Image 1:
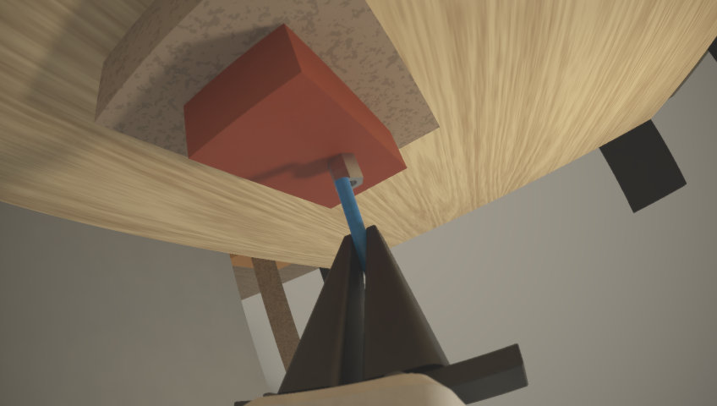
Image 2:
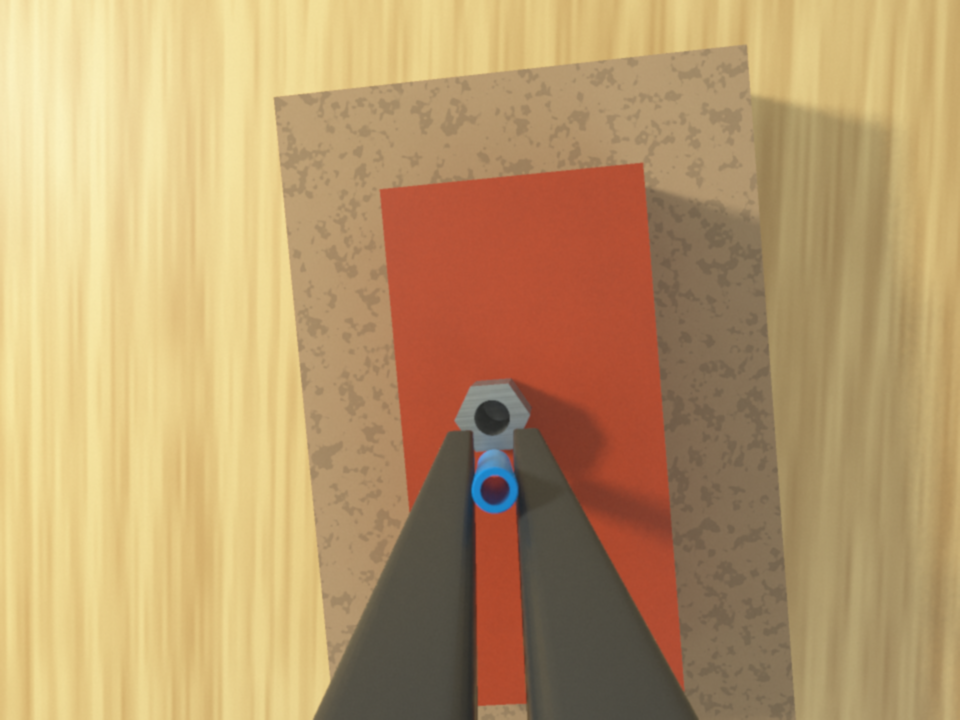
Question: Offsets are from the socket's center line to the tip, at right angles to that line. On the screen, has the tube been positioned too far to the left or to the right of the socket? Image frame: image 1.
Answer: It has been positioned too far to the left.
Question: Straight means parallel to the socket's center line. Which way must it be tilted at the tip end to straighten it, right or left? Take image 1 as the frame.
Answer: left
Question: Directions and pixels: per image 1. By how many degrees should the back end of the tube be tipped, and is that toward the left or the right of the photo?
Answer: 2°, toward the right.
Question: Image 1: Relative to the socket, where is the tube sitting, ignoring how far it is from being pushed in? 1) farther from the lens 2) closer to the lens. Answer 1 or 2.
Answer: 2
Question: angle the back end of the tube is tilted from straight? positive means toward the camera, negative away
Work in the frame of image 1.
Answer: -7°
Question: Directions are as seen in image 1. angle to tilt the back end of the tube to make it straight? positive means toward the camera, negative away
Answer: +7°
